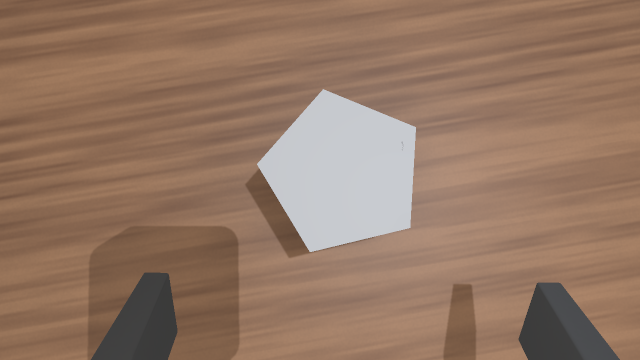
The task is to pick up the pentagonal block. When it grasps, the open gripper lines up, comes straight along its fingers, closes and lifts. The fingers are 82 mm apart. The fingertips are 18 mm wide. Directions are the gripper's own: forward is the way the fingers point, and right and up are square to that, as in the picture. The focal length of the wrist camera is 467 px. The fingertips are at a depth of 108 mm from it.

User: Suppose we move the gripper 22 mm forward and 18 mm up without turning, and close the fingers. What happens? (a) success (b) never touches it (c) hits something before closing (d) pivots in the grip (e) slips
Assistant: e

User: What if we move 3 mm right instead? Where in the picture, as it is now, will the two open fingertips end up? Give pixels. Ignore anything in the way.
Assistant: [188, 304] and [541, 312]
